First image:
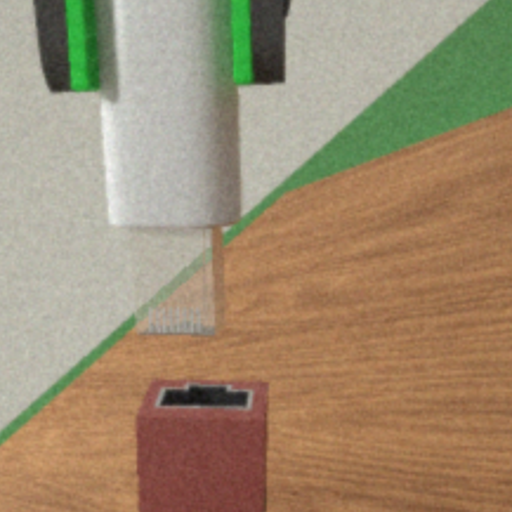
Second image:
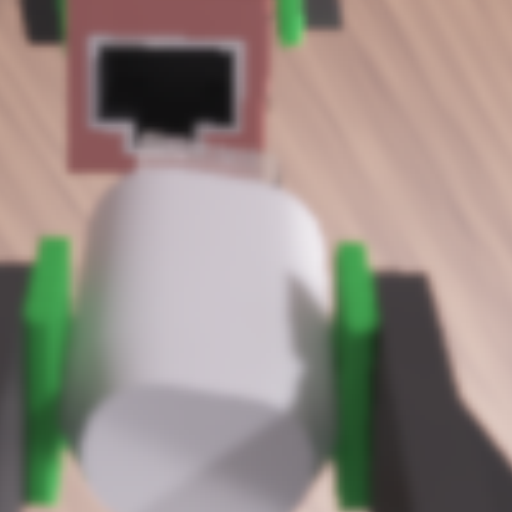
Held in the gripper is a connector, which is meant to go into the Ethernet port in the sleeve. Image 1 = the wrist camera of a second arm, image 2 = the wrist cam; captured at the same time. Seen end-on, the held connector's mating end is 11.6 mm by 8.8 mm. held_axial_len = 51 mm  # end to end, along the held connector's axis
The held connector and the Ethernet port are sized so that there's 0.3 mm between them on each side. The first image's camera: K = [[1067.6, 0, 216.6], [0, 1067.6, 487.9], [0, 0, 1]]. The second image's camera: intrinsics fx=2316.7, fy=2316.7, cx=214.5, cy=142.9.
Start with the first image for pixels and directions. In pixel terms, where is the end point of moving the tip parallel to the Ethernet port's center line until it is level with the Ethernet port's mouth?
[182, 385]
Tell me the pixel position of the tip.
[181, 330]
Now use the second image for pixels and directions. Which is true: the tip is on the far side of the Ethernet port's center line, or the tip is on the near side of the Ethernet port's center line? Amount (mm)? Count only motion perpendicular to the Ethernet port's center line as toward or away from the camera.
Far side, 5.1 mm
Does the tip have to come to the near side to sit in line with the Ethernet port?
Yes
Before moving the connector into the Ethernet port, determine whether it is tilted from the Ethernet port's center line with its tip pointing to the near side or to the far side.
Near side
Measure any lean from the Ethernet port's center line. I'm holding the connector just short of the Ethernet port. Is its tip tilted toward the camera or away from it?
Toward the camera.
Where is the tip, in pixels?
[204, 179]
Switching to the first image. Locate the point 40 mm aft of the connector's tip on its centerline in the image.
[166, 28]
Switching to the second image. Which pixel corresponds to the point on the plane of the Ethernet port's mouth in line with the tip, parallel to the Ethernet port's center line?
[208, 151]
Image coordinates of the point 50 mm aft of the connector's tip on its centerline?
[197, 453]
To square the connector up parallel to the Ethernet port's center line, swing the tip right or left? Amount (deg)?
Right, 3°
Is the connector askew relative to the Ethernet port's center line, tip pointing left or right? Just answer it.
Left
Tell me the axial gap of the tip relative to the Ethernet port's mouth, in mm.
8.2 mm
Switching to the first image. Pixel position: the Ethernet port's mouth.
[205, 398]
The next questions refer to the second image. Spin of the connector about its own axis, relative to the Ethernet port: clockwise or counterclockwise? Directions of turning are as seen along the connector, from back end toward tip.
Clockwise
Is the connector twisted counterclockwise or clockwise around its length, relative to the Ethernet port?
Clockwise
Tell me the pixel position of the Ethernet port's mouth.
[165, 85]
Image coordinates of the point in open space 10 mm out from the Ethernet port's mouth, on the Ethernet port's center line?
[157, 117]
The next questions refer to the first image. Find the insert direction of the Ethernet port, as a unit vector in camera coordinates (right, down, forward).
[0.00, 0.92, 0.40]
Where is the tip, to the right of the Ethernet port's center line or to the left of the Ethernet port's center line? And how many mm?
Left, 3.3 mm
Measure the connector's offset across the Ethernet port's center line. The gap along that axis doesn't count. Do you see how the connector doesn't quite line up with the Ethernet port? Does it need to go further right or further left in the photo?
It needs to go further right.
